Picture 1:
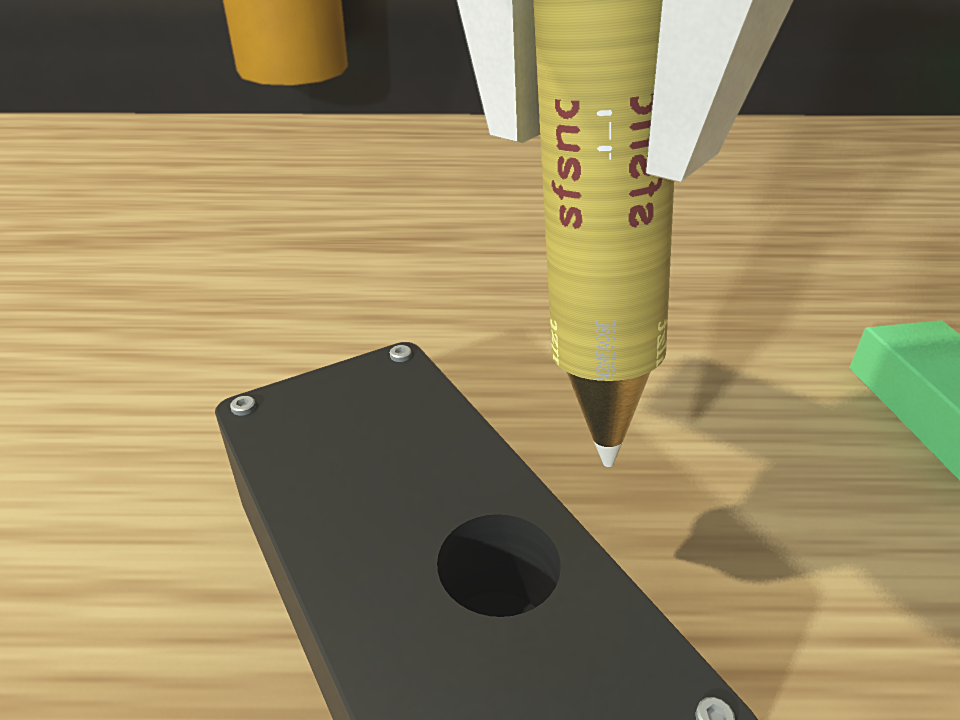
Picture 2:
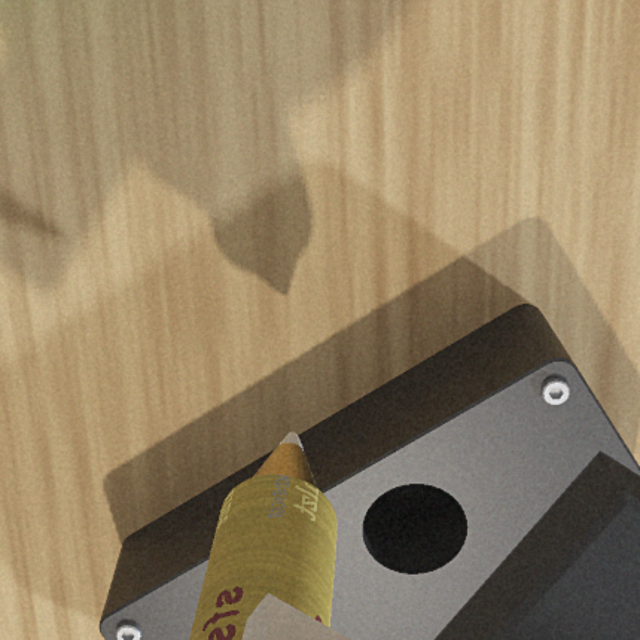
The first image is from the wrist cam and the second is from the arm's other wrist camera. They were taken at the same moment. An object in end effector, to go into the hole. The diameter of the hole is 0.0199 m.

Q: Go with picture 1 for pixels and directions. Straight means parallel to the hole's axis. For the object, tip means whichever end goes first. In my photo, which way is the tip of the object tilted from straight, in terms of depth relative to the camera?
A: Toward the camera

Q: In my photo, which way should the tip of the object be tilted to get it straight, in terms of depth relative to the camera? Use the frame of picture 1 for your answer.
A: Away from the camera

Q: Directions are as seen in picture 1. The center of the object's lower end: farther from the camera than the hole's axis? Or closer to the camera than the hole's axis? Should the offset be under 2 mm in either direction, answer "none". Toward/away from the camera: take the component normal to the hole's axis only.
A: farther

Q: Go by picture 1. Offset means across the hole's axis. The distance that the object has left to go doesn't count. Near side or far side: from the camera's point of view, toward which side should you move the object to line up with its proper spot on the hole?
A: Near side

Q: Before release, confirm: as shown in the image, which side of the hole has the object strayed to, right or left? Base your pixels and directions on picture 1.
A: Right

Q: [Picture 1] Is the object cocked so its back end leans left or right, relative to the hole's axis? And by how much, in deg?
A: 6.4° left
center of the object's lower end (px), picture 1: (608, 463)
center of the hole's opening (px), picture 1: (498, 562)
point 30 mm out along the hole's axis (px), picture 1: (502, 422)
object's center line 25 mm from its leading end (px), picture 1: (608, 348)
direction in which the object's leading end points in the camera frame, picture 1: [0.10, 0.85, 0.51]
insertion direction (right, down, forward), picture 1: [0.00, 0.81, 0.59]
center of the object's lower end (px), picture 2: (292, 436)
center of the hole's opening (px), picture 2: (414, 529)
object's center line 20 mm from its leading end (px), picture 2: (281, 504)
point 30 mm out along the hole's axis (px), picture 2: (435, 635)
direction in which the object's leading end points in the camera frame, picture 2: [0.11, -0.42, 0.90]
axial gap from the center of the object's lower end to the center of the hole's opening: 0.3 mm
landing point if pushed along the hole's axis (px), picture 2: (292, 435)
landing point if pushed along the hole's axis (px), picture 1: (608, 464)

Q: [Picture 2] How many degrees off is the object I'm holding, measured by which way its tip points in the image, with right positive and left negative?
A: 5.5°
